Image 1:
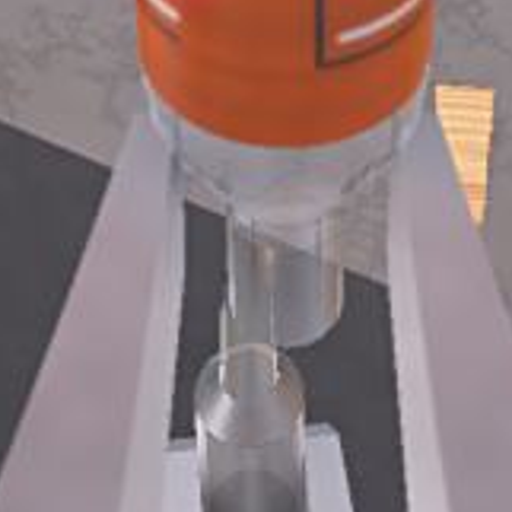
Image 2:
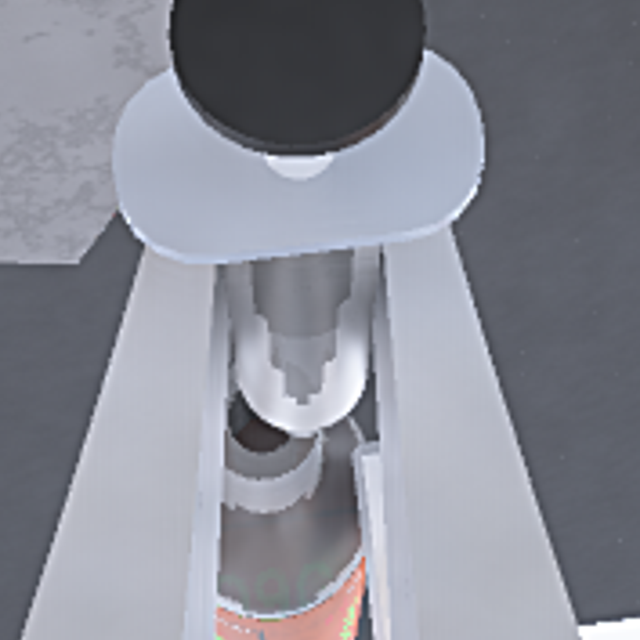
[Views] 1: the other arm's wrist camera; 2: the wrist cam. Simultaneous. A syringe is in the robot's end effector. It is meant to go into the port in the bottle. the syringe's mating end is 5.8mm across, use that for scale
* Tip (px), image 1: (246, 296)
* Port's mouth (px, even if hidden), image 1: (286, 295)
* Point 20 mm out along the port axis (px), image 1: (286, 417)
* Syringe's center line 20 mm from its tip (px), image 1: (250, 418)
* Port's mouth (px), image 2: (262, 416)
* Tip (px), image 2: (302, 410)
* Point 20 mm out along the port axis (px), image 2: (256, 350)
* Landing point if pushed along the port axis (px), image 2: (302, 411)
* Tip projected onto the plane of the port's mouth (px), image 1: (246, 295)
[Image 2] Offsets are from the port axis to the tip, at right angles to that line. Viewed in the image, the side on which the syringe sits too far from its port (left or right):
Right
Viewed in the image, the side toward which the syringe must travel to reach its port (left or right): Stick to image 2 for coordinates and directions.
Left
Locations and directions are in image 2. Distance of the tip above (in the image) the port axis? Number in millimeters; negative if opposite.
0
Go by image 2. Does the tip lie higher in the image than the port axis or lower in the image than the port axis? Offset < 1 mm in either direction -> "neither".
neither
